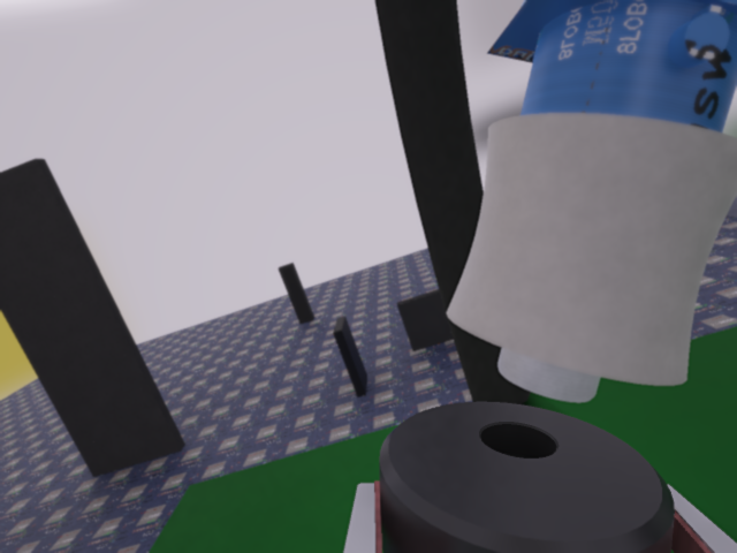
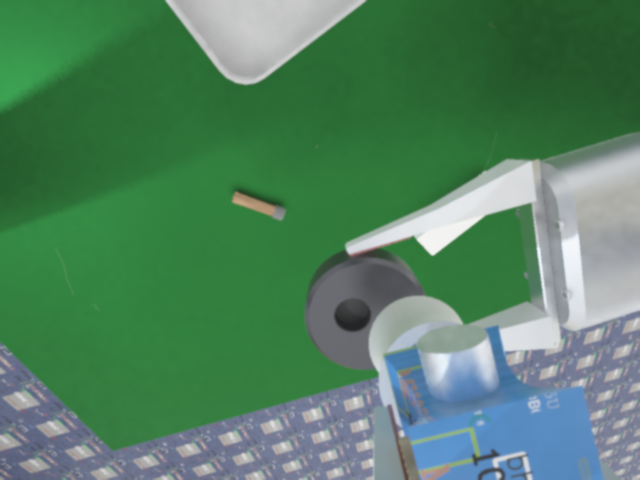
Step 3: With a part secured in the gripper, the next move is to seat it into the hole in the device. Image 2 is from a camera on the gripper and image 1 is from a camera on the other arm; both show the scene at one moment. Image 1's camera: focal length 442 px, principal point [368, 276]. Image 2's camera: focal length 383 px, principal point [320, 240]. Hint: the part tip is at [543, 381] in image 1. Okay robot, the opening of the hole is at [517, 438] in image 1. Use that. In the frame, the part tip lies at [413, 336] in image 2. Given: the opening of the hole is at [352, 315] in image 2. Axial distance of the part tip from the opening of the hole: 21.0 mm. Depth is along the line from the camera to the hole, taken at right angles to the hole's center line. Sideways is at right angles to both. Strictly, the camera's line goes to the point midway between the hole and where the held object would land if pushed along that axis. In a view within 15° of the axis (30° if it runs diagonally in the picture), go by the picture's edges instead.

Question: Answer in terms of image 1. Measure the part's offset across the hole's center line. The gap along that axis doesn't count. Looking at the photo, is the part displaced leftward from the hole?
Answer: No
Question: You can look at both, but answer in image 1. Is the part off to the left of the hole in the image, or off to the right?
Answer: It's off to the right.
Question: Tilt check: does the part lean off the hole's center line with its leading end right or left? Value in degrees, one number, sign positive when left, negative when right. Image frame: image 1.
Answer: 11
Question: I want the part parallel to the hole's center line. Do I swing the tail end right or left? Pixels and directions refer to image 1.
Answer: left
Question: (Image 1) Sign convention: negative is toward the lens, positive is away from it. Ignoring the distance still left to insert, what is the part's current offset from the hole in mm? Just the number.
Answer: -21.6
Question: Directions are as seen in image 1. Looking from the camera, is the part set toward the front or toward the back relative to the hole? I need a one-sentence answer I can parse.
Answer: It is set toward the front.
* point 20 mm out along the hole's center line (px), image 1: [521, 350]
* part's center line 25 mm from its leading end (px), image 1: [583, 232]
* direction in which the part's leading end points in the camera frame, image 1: [-0.19, 0.97, 0.15]
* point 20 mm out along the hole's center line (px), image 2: [356, 339]
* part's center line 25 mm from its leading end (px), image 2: [429, 362]
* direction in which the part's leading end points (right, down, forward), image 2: [0.03, -0.09, 1.00]
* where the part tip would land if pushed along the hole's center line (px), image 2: [402, 311]
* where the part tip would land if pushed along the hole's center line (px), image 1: [537, 499]
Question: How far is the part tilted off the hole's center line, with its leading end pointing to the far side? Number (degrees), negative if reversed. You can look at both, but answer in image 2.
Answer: 11
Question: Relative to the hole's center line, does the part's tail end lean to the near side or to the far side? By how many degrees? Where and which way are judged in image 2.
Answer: near side, 11°
